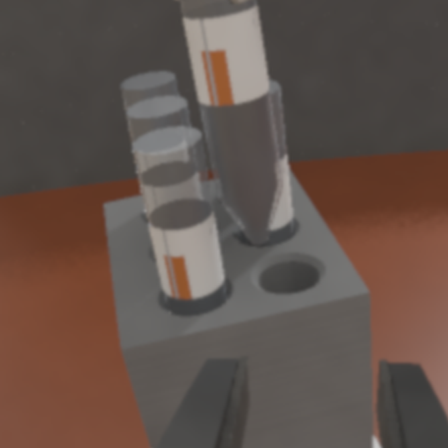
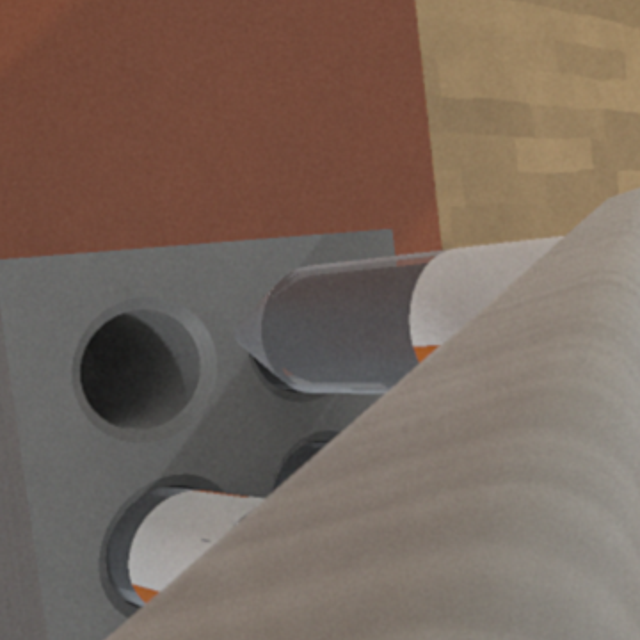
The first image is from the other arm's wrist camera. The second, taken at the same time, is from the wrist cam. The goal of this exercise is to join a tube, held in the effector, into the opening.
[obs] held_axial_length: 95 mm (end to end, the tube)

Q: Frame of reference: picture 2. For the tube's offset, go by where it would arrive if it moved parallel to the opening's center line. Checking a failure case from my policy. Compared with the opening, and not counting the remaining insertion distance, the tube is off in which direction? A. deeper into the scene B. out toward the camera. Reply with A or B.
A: A
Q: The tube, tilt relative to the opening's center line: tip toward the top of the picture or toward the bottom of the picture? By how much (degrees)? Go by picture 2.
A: 0.5° up
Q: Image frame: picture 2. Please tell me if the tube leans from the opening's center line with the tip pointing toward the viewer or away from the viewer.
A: toward
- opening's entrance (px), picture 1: (288, 272)
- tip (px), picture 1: (259, 241)
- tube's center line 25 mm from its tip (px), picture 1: (246, 166)
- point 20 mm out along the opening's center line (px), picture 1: (282, 217)
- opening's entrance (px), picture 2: (149, 369)
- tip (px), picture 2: (247, 332)
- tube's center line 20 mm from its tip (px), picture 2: (327, 328)
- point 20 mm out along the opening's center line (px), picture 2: (214, 367)
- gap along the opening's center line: 16.2 mm
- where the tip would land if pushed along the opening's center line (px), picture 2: (195, 335)
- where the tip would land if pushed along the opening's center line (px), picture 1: (265, 285)
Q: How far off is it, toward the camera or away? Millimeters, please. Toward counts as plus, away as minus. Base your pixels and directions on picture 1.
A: +5.7 mm
